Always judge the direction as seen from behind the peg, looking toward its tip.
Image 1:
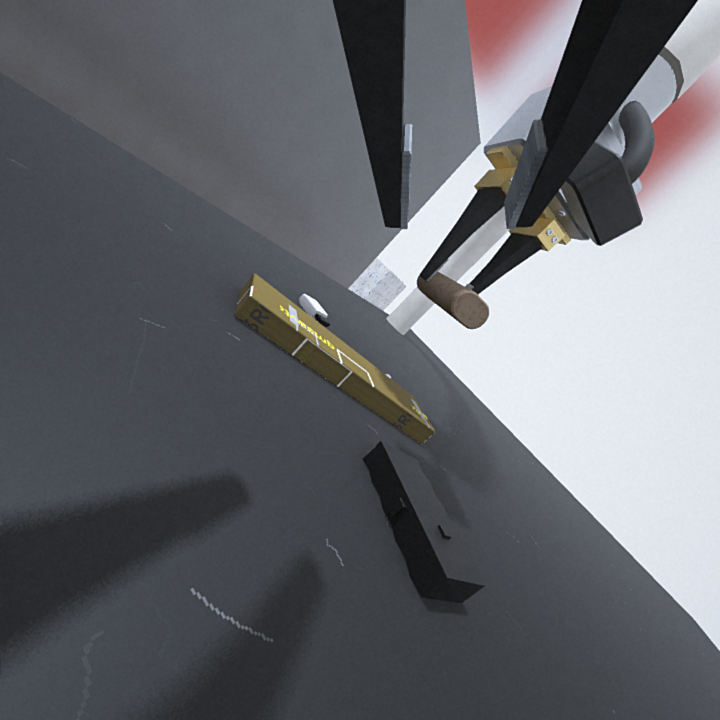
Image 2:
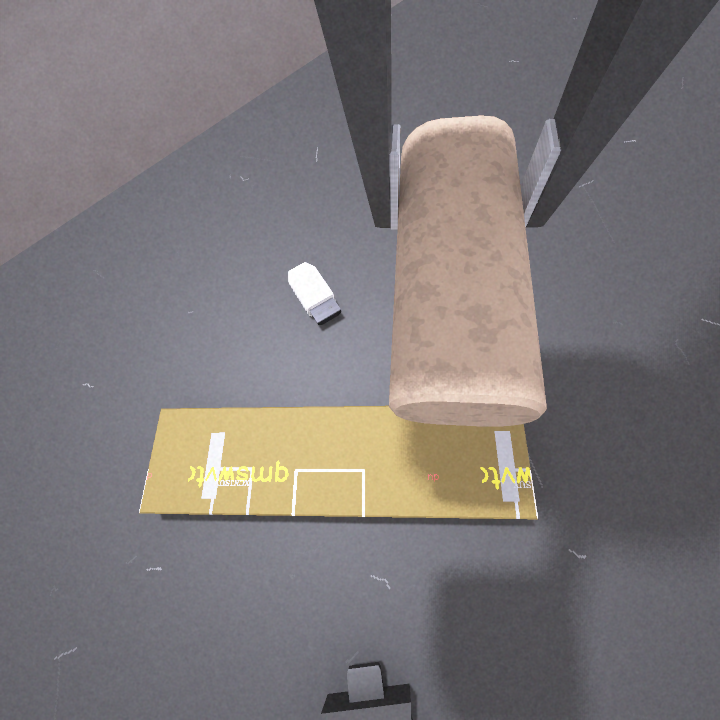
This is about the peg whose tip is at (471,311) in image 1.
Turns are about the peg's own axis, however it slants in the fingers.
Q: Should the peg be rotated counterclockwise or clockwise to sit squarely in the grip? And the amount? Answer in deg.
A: Counterclockwise, 2°

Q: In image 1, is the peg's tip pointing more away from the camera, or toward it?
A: Toward
